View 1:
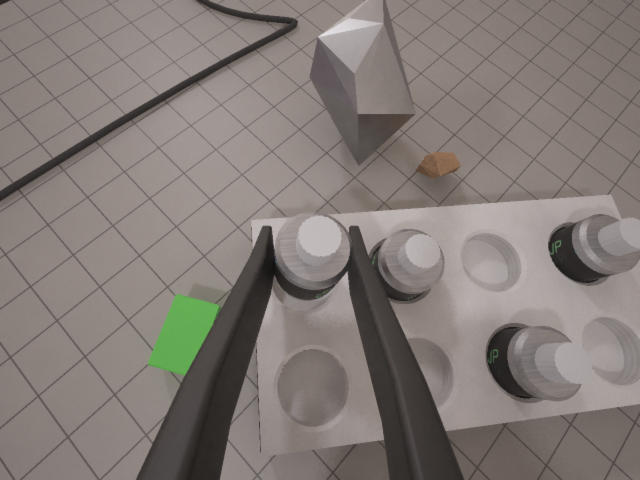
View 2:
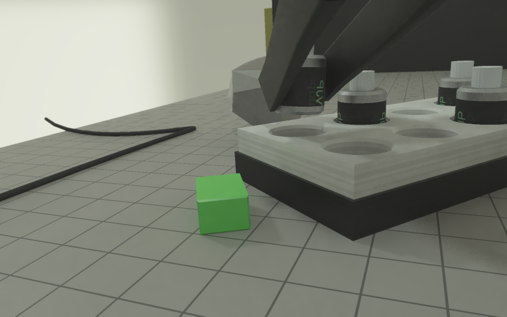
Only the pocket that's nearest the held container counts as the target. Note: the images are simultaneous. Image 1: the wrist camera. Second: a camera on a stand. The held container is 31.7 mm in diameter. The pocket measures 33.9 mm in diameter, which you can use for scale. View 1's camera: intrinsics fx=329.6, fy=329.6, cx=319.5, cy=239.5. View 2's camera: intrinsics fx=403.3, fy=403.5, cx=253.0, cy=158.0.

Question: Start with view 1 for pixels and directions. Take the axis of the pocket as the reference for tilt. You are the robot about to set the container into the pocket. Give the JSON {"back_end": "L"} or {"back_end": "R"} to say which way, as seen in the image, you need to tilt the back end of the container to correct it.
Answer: {"back_end": "L"}
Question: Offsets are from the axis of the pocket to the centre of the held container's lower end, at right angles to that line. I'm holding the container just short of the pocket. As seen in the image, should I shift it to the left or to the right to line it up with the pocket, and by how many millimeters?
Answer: To the left, 1.0 mm
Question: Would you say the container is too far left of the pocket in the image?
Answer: No
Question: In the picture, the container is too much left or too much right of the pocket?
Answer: Too much right
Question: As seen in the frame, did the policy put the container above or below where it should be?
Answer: Above
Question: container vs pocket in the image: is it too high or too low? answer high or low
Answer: high
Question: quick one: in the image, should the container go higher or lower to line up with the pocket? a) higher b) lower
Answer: b
